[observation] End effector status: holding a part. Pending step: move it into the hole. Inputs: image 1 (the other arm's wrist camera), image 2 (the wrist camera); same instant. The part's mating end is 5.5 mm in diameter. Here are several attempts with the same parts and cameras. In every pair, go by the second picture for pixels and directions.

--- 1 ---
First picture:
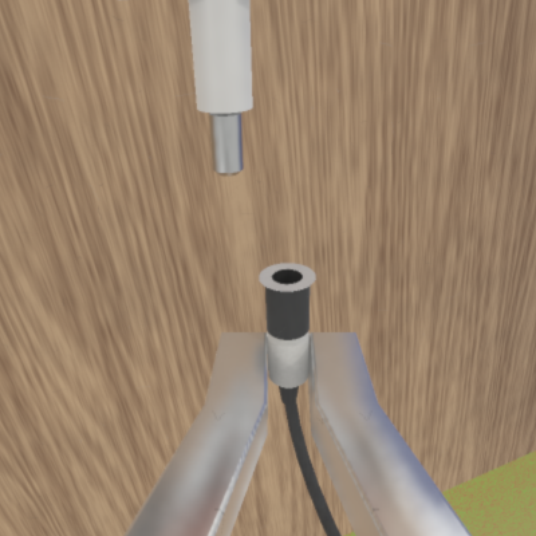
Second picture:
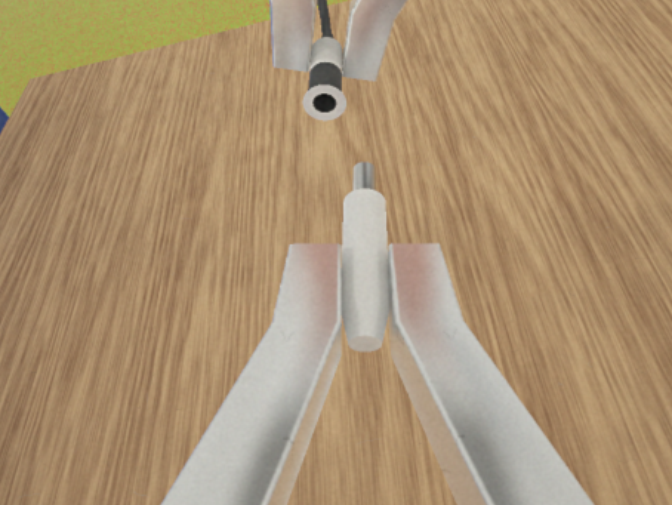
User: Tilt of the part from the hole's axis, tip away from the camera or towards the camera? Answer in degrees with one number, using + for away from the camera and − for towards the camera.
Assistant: -1
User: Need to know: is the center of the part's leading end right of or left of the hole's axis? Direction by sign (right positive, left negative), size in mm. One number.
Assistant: 9.7
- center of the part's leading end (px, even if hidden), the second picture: (364, 168)
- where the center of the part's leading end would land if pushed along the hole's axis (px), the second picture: (362, 114)
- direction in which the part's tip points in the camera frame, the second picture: [0.01, -0.73, 0.68]

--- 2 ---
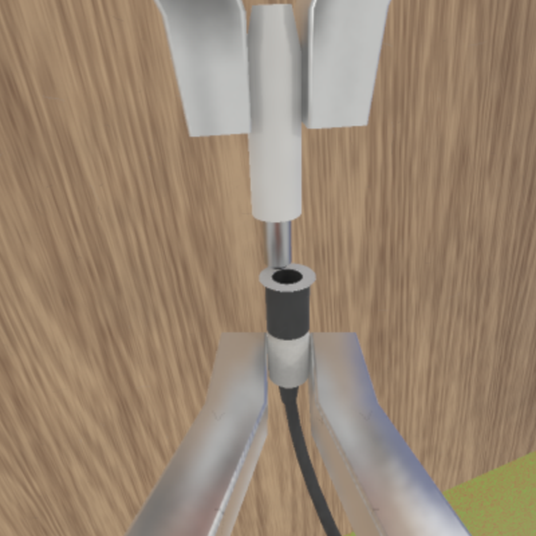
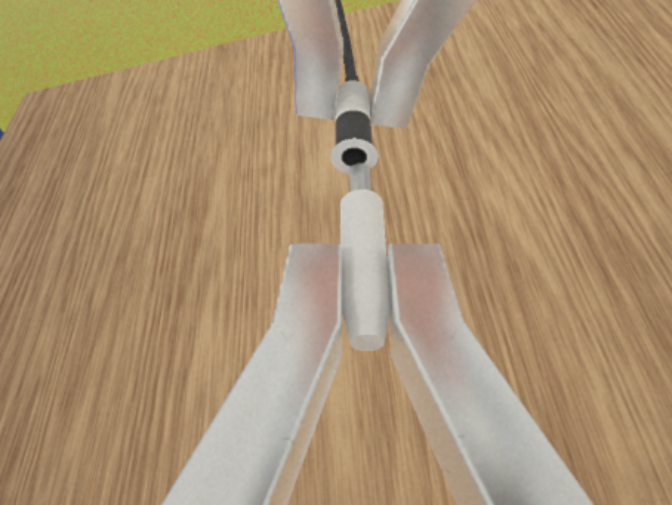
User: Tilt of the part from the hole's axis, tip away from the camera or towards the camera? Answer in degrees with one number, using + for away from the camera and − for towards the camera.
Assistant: 0
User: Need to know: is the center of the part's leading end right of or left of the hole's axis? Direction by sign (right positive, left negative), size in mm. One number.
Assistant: 1.2
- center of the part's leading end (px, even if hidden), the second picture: (360, 169)
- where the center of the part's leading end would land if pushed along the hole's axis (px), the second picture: (359, 166)
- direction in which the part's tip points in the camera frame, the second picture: [-0.02, -0.72, 0.69]

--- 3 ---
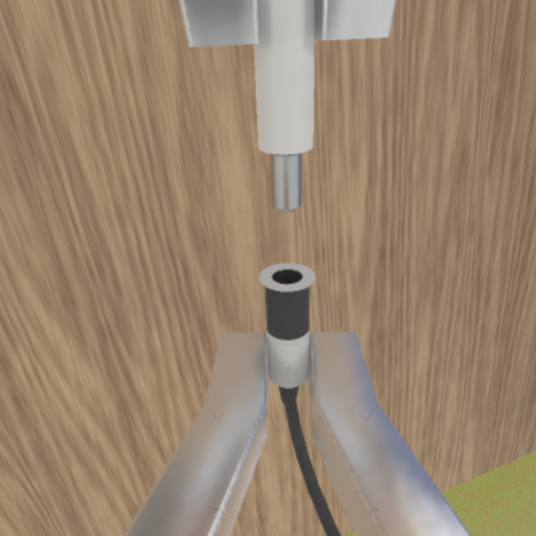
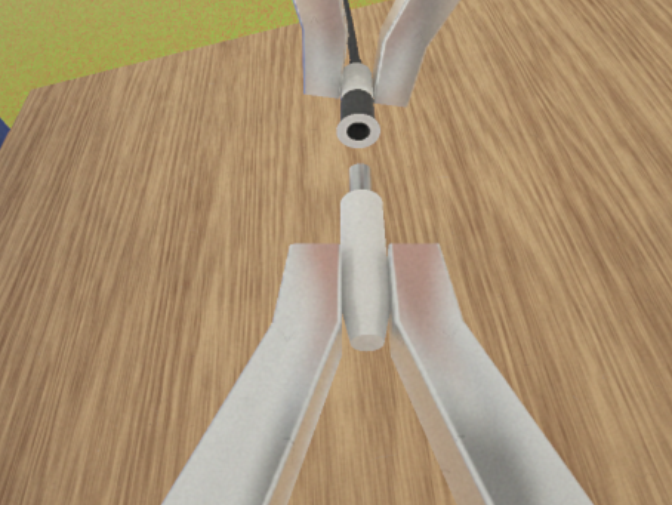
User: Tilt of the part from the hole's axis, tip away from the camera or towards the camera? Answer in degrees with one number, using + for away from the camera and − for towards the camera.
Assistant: 0
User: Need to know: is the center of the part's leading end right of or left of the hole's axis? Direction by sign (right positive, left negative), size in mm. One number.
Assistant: 0.0
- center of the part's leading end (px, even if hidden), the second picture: (360, 169)
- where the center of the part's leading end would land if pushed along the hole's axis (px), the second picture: (358, 131)
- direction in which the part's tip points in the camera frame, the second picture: [-0.02, -0.72, 0.69]

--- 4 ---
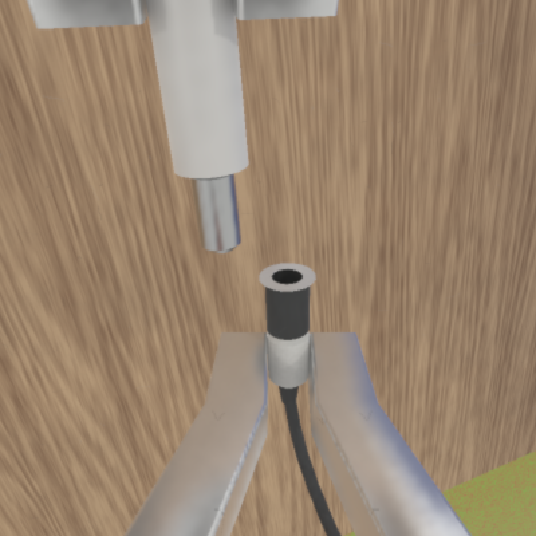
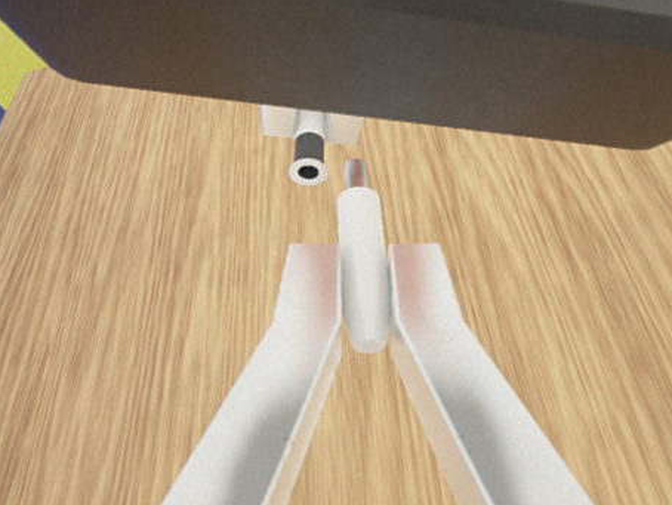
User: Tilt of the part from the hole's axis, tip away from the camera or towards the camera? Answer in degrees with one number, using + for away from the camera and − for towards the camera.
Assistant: -1
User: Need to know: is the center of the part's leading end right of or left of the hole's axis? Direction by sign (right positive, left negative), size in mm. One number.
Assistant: 11.9
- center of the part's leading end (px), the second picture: (355, 164)
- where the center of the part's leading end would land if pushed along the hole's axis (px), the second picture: (353, 111)
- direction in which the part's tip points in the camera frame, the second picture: [-0.05, -0.77, 0.64]
